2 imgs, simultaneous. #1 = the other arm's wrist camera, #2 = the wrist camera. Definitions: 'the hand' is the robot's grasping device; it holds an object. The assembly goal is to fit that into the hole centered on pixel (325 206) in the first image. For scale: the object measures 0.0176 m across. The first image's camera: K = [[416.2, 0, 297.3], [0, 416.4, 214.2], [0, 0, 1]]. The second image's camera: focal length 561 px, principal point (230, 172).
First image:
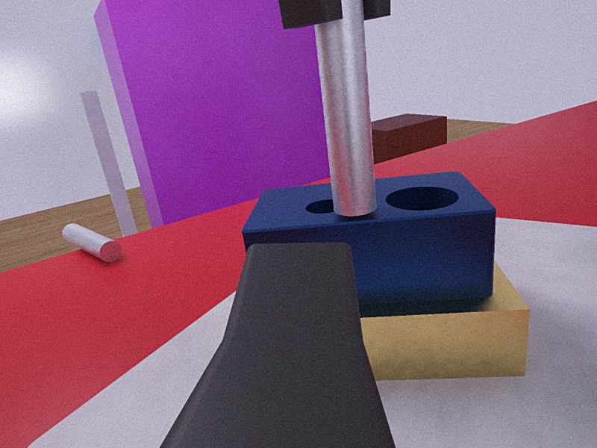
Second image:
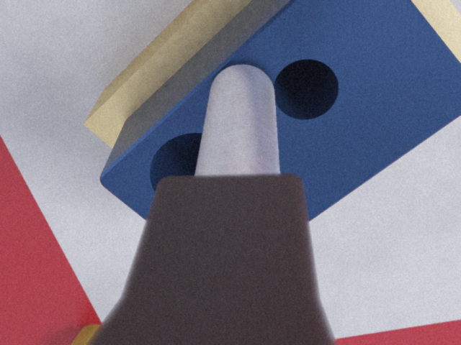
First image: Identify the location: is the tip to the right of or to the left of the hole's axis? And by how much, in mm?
12.6 mm right

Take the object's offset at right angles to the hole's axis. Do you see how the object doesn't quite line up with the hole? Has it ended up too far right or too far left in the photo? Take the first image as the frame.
It's ended up too far right.

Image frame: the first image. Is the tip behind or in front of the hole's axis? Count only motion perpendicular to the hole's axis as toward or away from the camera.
In front
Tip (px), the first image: (355, 208)
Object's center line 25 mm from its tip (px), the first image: (350, 148)
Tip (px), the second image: (242, 95)
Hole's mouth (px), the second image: (305, 90)
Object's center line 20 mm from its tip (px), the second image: (240, 127)
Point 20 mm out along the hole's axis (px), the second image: (311, 122)
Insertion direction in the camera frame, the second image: [0.04, -0.52, 0.85]
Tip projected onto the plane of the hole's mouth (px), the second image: (242, 91)
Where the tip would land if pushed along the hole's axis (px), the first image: (355, 212)
